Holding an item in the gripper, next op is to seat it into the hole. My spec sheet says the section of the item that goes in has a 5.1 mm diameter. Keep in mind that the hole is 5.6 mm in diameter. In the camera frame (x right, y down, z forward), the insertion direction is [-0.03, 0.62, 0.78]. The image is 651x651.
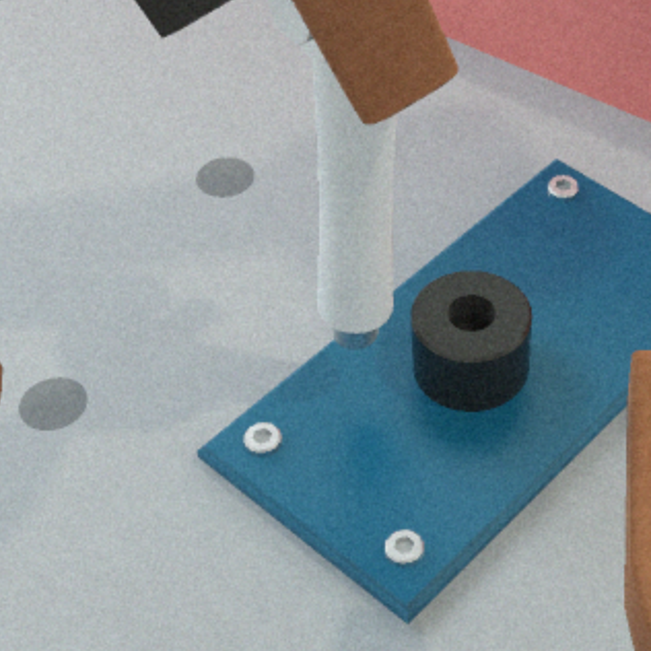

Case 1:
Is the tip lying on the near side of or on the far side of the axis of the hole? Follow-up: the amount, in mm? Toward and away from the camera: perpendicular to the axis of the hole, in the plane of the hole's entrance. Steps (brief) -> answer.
Tip at (355, 333), hole at (471, 313)
Gap along the axis ≈ 0.4 mm
Pushed straight in, it lands at (355, 335)
Its miss has a component of 17.5 px to the near side
Scale that way ≈ 6.63 px/mm
Offset = 17.5 / 6.63 = 2.6 mm
Answer: Near side, 2.6 mm

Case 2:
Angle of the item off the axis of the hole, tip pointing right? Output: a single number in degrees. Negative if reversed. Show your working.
Tip at (355, 333)
30 mm back along its center line: (356, 133)
If it were straight, that would be at (335, 131)
The difference has a component of 21.2 px right
At about 10.49 px/mm, that's 21.2 / 10.49 = 2.0 mm
Its rear end leans asin(2.0 / 30) = 4° that way, so its tip points left
Answer: -4

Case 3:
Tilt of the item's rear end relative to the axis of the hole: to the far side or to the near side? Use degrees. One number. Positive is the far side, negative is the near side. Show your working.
If it were straight, the item would be seen about 40° from end-on
It's seen about 40° from end-on
Its rear end leans 40 - 40 = 0°
Answer: 0

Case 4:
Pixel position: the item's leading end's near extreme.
(355, 350)

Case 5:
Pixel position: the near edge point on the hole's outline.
(473, 331)

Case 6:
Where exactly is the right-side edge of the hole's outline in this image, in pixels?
(495, 311)

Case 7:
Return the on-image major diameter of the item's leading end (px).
46 px

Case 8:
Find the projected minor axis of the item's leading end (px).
35 px

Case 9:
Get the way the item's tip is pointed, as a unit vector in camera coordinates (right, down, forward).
[-0.10, 0.61, 0.78]
